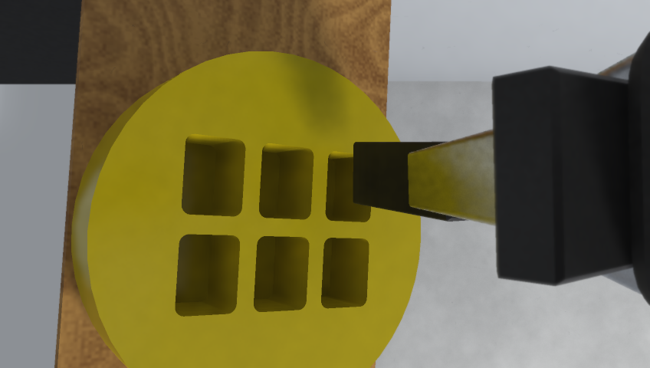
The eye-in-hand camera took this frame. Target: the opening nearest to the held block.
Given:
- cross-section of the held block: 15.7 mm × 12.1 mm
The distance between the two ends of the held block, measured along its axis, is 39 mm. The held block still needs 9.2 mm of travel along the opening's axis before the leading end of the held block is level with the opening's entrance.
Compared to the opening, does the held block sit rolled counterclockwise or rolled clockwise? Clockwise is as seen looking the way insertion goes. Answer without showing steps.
Counterclockwise
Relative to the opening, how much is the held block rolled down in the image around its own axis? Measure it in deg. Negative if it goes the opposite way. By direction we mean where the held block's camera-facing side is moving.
6
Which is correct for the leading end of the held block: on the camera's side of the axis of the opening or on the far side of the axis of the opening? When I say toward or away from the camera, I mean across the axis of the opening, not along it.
Far side
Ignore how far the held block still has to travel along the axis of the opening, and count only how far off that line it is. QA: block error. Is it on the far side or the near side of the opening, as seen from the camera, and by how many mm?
Far side, 1 mm
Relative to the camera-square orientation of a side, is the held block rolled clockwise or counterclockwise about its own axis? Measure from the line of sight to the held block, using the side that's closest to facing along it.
Counterclockwise
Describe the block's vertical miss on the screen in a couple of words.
Too far up
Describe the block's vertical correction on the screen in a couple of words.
Move it down
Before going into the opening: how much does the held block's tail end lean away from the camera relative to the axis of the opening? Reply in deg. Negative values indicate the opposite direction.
-6
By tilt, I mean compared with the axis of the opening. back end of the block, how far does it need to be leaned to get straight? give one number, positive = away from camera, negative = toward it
+6°
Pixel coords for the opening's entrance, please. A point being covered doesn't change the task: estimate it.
(349, 187)
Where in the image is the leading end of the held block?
(372, 172)
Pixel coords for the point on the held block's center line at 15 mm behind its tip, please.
(405, 175)
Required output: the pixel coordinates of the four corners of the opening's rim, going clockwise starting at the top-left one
(328, 150), (373, 156), (370, 222), (325, 220)
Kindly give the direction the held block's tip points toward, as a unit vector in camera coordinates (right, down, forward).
[-0.45, -0.06, 0.89]
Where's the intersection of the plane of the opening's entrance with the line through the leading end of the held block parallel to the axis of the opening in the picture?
(351, 173)
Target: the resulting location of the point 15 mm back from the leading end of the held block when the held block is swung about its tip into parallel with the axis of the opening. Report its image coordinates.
(410, 170)
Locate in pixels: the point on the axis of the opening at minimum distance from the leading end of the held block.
(370, 186)
